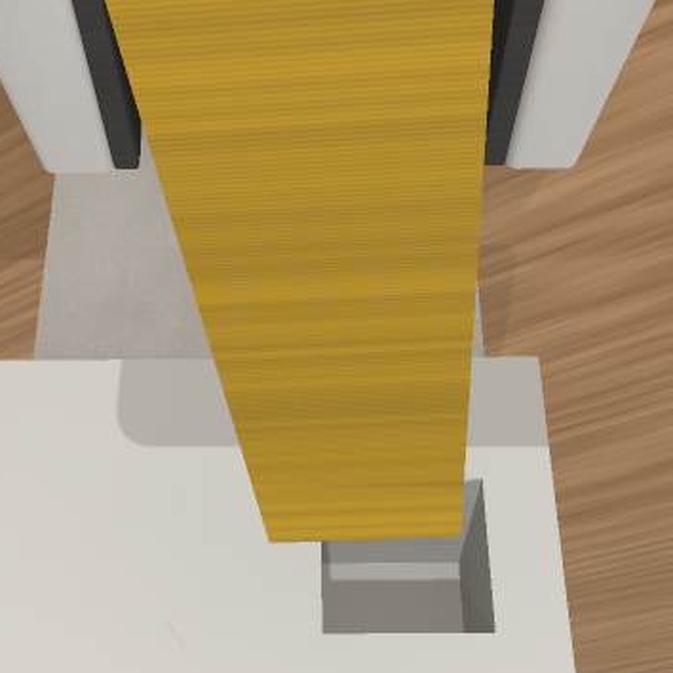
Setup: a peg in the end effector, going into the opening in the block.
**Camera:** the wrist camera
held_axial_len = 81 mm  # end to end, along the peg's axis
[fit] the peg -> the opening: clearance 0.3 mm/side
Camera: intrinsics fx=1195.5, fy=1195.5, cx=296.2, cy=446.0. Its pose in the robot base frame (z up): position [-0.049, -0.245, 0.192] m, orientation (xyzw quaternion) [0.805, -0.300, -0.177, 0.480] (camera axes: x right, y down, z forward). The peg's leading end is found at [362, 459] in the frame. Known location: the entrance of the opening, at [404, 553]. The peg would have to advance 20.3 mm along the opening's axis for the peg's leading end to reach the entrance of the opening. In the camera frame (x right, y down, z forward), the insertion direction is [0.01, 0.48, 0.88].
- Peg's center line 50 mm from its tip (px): [330, 159]
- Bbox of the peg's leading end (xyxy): [281, 386, 448, 536]
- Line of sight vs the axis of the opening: 24°
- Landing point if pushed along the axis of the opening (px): [356, 534]
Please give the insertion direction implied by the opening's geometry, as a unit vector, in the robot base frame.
[-0.65, -0.76, 0.00]
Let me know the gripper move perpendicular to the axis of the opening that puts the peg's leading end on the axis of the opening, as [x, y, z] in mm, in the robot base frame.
[4.6, -3.9, 2.7]
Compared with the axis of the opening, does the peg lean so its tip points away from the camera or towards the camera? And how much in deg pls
Away, 2°
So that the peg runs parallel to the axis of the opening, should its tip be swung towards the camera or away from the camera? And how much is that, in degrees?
Towards, 2°
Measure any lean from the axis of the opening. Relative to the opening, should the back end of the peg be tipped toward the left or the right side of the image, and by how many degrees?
Toward the right side, 5 degrees
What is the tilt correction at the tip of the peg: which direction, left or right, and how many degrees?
Left, 5°
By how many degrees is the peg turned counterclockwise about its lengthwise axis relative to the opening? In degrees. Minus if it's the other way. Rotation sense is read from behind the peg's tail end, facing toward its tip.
0
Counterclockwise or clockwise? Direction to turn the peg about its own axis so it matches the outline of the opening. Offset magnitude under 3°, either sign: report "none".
none
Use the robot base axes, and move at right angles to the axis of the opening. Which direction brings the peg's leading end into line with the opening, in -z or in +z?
+z
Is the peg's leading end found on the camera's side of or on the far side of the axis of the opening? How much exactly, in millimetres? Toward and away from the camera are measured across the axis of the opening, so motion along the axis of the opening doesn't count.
Far side, 1.7 mm
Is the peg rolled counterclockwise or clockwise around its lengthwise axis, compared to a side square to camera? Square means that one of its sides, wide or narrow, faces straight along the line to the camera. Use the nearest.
Clockwise
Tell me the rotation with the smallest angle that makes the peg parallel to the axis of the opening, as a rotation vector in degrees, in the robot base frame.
[-1, 1, -5]
